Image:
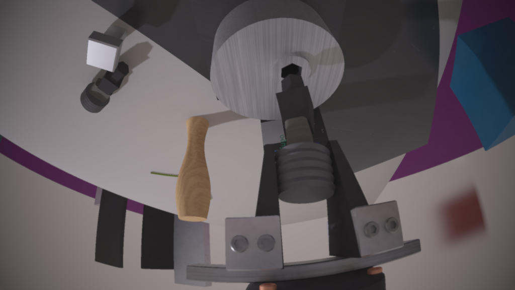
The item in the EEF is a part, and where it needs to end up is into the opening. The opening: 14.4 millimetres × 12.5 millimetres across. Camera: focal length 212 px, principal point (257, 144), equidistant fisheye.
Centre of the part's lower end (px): (292, 81)
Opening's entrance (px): (291, 72)
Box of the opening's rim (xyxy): [281, 63, 301, 80]
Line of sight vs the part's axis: 44°
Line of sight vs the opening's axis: 42°
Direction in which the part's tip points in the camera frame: [0.00, -0.87, 0.50]
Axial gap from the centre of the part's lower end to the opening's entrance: 10.9 mm
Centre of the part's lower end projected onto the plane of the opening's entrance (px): (289, 69)
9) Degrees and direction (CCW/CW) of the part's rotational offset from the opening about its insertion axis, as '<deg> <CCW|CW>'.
19 CCW
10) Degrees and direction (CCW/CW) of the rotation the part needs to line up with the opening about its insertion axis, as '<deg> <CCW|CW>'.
19 CW
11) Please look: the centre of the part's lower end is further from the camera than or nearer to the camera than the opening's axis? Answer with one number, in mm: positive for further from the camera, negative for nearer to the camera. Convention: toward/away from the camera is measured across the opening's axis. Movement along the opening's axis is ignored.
-2.6
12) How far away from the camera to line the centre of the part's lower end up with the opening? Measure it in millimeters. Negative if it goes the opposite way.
2.6
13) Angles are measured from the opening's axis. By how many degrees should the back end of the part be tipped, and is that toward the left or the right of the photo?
5°, toward the right.
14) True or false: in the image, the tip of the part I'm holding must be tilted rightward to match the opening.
False
